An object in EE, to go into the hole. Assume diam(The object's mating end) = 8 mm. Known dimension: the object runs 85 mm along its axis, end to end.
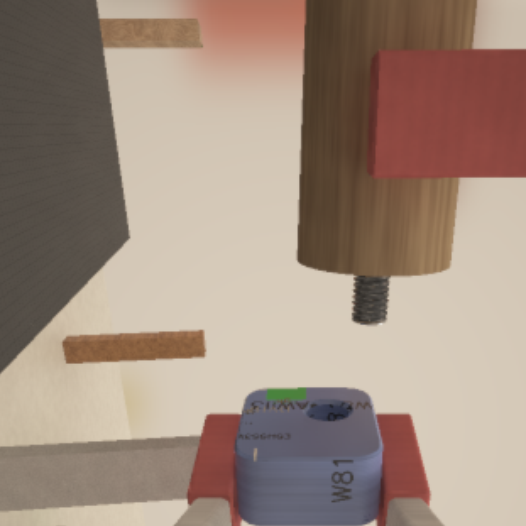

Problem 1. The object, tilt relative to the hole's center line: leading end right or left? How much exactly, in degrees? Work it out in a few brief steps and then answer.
Leading end at (368, 320)
50 mm back along its center line: (387, 48)
If it were straight, that would be at (381, 47)
The difference has a component of 5.9 px right
At about 5.62 px/mm, that's 5.9 / 5.62 = 1.0 mm
Its rear end leans asin(1.0 / 50) = 1° that way, so its leading end points left
Final answer: left, 1°
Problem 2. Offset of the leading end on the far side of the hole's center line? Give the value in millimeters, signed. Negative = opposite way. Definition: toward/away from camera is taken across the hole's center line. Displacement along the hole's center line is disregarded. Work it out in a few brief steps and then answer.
Leading end at (368, 320), hole at (327, 409)
Gap along the axis ≈ 18.3 mm
Pushed straight in, it lands at (365, 397)
Its miss has a component of 13.0 px away from the camera
Scale that way ≈ 1.86 px/mm
Offset = 13.0 / 1.86 = 7.0 mm
Final answer: +7.0
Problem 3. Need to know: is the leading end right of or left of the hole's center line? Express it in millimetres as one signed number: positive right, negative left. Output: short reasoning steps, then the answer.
Leading end at (368, 320), hole at (327, 409)
Gap along the axis ≈ 18.3 mm
Pushed straight in, it lands at (365, 397)
Its miss has a component of 37.2 px right
Scale that way ≈ 4.43 px/mm
Offset = 37.2 / 4.43 = 8.4 mm
Final answer: +8.4
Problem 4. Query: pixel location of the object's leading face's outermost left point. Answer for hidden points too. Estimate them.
(351, 320)
